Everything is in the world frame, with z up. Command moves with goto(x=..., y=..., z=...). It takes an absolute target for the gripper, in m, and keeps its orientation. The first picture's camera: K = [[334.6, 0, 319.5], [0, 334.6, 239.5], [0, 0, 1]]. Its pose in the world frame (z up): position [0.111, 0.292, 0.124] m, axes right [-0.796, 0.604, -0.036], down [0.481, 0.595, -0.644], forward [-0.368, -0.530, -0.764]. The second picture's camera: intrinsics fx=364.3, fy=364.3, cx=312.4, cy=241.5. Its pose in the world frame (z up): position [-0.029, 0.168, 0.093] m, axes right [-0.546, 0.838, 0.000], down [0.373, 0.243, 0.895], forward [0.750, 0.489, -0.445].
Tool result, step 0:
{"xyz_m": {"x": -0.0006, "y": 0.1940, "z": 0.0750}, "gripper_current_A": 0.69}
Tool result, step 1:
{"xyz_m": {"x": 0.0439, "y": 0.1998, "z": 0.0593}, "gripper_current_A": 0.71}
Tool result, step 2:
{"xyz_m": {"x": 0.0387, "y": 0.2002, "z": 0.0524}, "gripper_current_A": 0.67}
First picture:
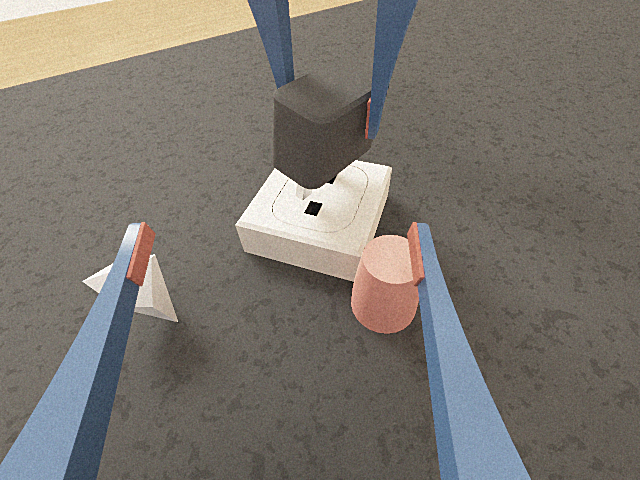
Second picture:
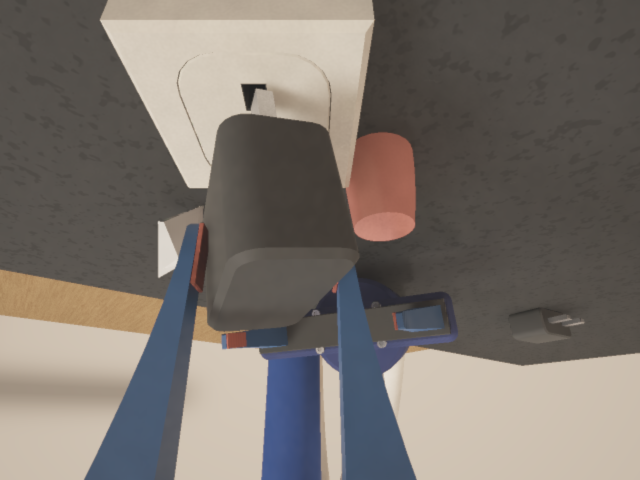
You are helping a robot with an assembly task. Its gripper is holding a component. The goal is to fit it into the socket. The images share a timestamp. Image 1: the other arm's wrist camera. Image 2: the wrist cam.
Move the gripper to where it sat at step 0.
goto(x=-0.0006, y=0.1940, z=0.0750)

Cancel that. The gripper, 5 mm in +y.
goto(x=0.0387, y=0.2052, z=0.0524)

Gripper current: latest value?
0.67 A
